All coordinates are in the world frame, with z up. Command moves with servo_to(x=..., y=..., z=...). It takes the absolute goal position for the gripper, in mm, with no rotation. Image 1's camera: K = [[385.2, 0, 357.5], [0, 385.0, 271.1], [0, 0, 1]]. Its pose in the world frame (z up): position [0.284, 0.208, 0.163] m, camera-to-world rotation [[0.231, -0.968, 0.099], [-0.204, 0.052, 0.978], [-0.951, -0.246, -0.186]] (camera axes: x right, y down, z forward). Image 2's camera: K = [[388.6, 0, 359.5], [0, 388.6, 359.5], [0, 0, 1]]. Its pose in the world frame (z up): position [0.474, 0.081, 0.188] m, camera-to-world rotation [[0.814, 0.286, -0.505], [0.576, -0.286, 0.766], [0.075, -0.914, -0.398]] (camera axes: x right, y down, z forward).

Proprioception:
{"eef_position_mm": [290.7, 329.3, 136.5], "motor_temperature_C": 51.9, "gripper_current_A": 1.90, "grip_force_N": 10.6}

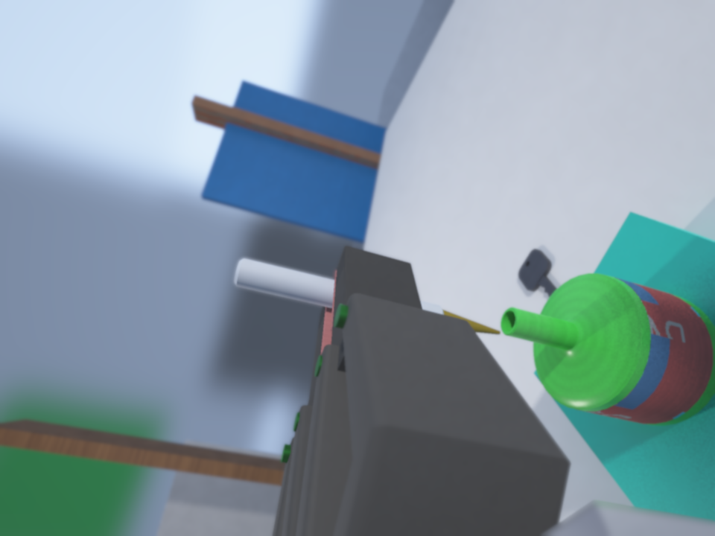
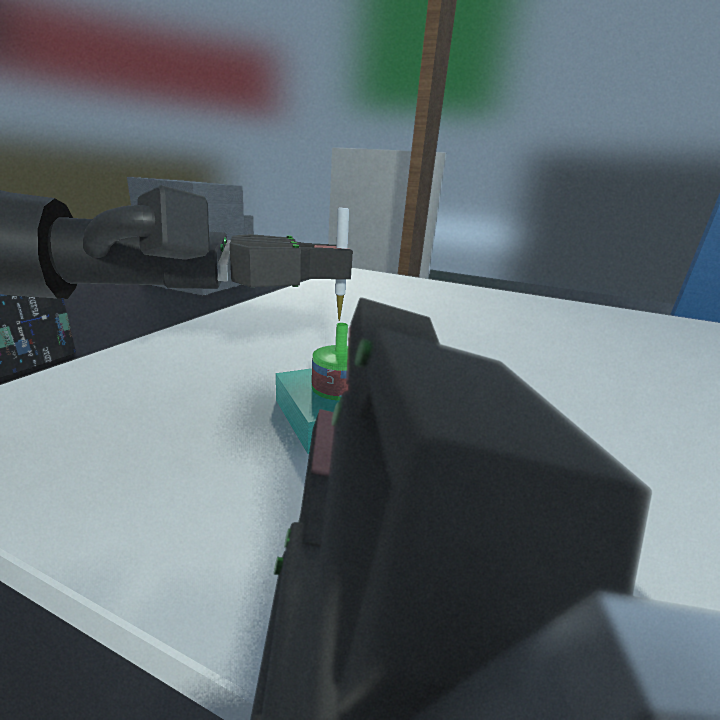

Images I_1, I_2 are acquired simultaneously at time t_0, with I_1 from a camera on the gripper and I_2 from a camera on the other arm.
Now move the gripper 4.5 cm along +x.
servo_to(x=335.7, y=329.3, z=136.5)
